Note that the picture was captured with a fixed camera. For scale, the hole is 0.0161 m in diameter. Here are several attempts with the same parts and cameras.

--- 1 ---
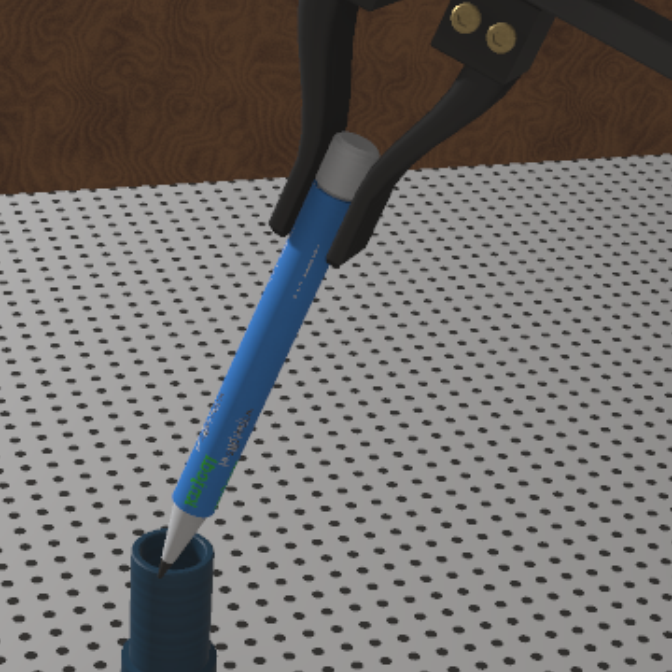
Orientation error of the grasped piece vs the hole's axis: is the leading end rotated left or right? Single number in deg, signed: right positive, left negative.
-19.1
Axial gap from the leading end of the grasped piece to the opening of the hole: 1.8 mm

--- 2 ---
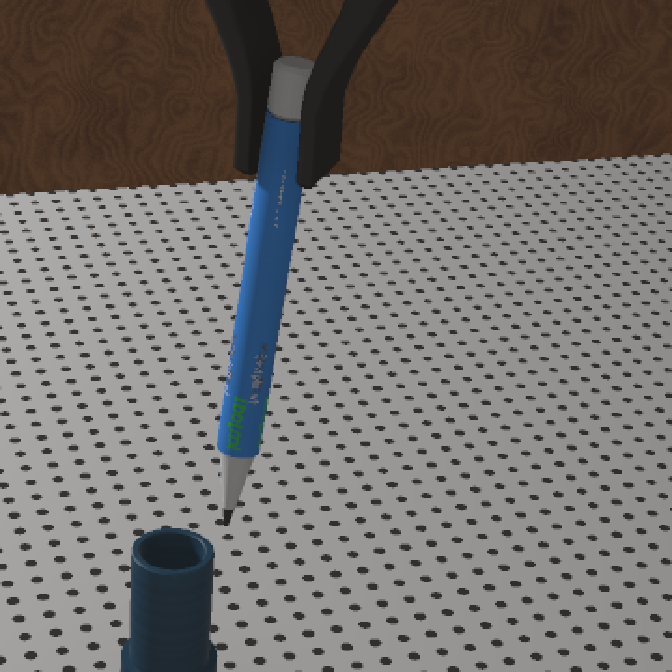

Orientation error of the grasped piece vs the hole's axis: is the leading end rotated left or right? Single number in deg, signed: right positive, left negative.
-5.0
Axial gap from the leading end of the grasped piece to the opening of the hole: 4.1 mm
